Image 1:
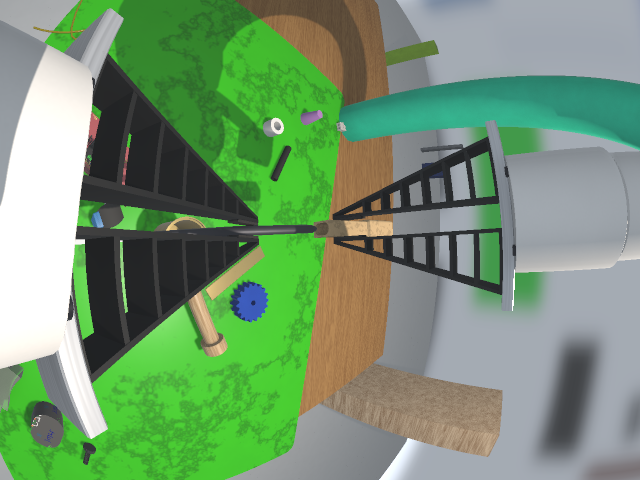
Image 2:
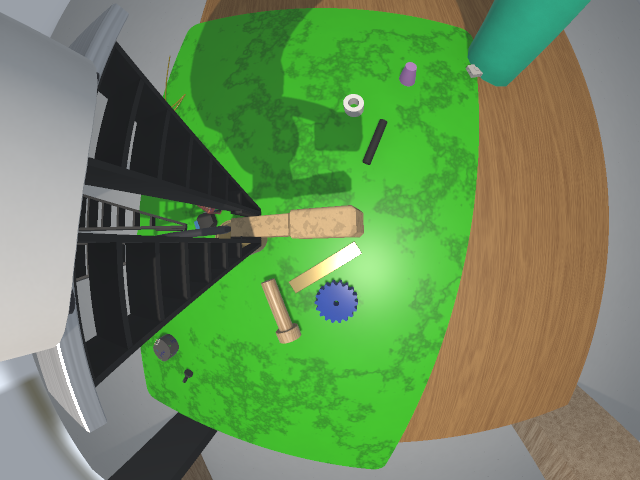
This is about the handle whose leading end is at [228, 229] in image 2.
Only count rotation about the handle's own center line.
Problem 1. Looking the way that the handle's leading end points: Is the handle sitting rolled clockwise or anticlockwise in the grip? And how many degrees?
Clockwise, 7.7°
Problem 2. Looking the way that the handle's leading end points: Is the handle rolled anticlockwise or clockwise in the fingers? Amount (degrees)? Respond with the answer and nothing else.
Clockwise, 7.7°
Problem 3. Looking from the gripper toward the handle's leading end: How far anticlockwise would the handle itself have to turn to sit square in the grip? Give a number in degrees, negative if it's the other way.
+7.7
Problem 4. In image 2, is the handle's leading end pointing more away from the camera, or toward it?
Toward
